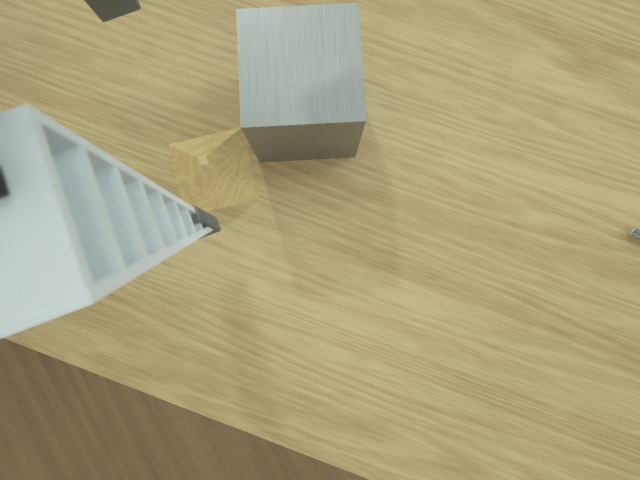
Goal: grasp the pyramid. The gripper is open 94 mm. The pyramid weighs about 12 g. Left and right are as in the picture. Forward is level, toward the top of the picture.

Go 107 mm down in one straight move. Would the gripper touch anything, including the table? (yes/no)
yes
